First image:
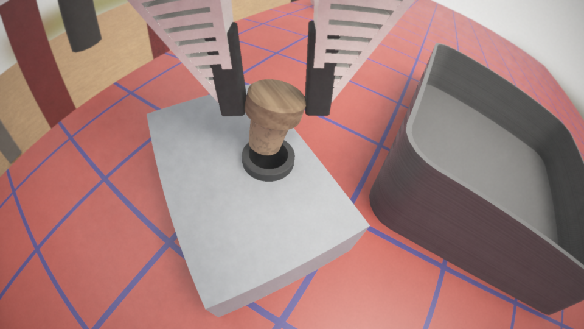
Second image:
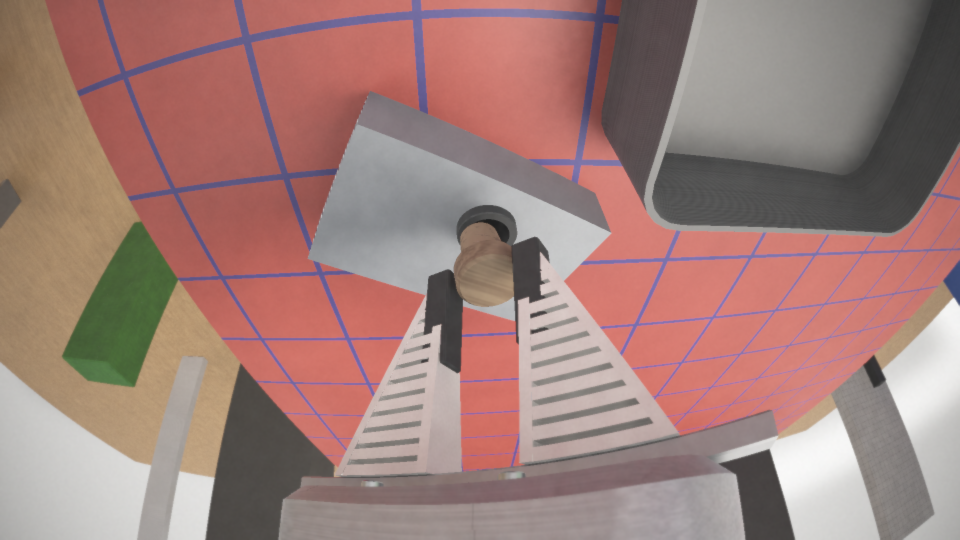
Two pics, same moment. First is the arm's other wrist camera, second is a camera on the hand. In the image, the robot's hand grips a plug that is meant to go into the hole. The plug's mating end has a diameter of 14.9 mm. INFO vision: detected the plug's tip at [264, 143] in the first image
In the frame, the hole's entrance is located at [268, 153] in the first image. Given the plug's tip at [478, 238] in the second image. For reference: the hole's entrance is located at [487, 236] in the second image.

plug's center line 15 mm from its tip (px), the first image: [272, 113]
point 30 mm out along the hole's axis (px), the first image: [272, 90]
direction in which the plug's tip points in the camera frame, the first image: [-0.26, 0.67, 0.69]
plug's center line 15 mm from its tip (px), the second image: [486, 265]
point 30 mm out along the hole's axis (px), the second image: [494, 304]
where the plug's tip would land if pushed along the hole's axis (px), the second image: [478, 233]
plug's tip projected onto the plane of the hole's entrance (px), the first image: [264, 148]

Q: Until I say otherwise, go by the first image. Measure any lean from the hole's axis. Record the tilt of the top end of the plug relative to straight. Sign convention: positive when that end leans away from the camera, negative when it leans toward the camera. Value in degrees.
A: 4°

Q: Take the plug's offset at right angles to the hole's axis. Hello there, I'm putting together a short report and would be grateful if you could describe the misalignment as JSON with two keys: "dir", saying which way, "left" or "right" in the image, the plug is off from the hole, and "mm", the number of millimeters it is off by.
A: {"dir": "left", "mm": 1.8}

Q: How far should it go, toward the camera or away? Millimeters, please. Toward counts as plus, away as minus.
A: +2.9 mm

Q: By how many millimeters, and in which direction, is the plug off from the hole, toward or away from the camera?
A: 2.9 mm away from the camera

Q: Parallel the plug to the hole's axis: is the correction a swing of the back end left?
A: yes

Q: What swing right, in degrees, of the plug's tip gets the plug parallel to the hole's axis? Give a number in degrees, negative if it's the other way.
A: 9

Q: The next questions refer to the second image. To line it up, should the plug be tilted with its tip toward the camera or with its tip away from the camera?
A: Tilt it 8° with its tip toward the camera.

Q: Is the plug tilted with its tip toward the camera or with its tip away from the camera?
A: It's tilted 8° with its tip away from the camera.
